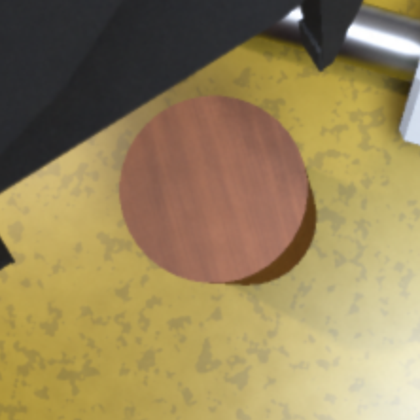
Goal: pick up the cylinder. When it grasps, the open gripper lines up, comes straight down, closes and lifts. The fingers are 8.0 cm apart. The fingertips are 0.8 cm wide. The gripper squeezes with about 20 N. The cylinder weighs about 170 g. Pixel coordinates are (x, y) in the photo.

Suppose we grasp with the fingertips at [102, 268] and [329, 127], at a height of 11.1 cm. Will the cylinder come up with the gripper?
Yes.
